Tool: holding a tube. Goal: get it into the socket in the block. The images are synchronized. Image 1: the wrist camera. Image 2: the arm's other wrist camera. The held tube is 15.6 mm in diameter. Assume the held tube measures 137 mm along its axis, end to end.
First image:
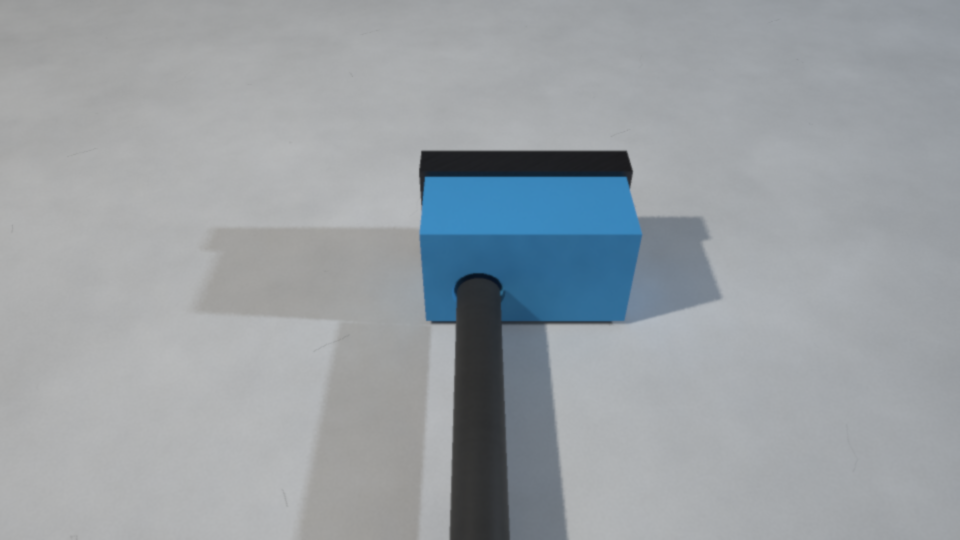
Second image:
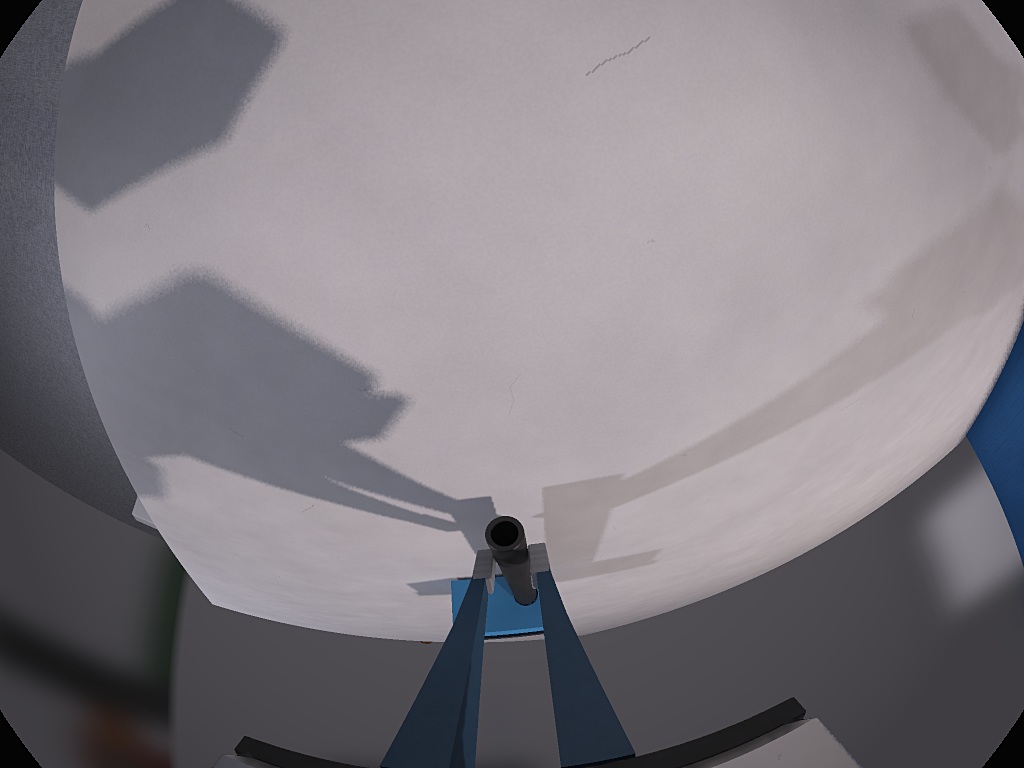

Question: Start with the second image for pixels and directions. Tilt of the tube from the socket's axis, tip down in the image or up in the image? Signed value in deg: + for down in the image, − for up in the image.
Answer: 0

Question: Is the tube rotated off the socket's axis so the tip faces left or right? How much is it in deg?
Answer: 0 degrees

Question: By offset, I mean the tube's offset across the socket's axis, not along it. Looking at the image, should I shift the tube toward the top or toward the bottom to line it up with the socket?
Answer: Shift it toward the top of the image.

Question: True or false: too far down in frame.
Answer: True
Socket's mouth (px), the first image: [478, 292]
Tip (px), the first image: [478, 294]
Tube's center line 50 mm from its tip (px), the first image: [479, 410]
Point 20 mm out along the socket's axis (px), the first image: [478, 334]
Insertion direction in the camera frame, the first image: [0.00, -0.67, 0.74]
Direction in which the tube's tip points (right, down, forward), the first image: [0.00, -0.67, 0.74]
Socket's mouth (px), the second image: [525, 593]
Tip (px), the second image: [525, 594]
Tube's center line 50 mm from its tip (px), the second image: [520, 579]
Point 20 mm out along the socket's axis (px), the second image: [523, 588]
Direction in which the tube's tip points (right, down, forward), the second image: [0.09, 0.67, 0.74]
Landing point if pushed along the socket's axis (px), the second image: [525, 594]
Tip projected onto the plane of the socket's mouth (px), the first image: [478, 290]
